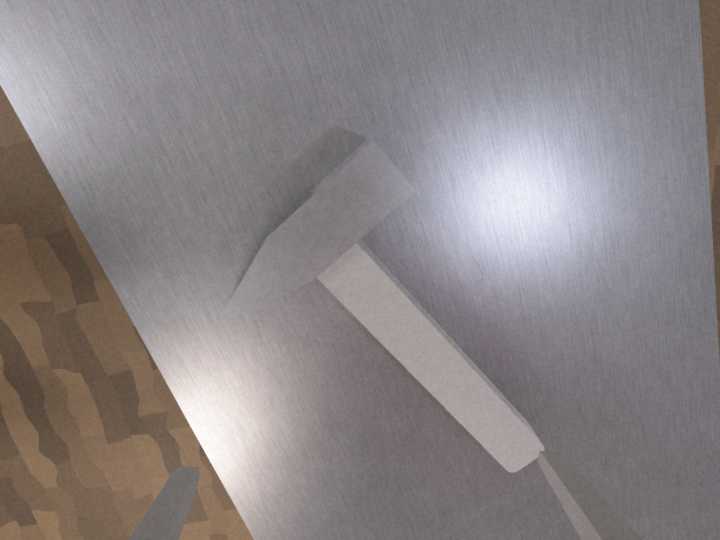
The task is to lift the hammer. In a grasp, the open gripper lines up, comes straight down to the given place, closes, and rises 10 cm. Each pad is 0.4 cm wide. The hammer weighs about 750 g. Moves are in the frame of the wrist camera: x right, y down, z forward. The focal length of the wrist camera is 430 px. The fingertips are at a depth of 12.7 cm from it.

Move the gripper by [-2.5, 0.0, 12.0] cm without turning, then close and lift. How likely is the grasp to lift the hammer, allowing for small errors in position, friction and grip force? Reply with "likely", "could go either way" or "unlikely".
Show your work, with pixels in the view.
Open fingertips: [234, 371] and [409, 365]
Their height above the table: 1.4 cm
Way in: a finger hits the hammer at [420, 375].
Answer: unlikely

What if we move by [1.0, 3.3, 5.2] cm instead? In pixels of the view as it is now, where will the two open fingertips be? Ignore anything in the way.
[271, 492] and [511, 480]

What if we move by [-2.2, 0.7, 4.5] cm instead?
[186, 435] and [438, 425]

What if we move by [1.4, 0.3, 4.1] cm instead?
[275, 429] and [529, 419]

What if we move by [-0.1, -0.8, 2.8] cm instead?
[226, 412] and [504, 401]

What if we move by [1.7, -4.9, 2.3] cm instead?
[275, 297] and [560, 290]
